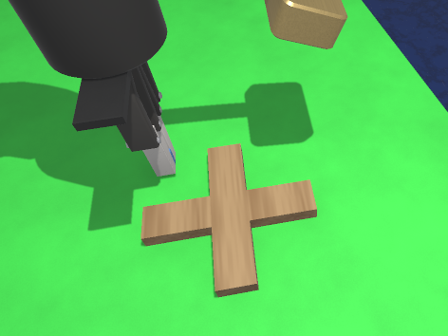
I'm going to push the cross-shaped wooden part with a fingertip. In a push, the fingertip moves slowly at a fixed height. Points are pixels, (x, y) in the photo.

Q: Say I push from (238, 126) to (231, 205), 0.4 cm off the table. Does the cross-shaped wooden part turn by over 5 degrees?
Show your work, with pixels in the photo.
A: In the photo, it goes mostly down.
The center of mass is at (230, 211).
The push's line passes through the center of mass.
Pushing down, through the center of mass, slides it with almost no turn.
Answer: No
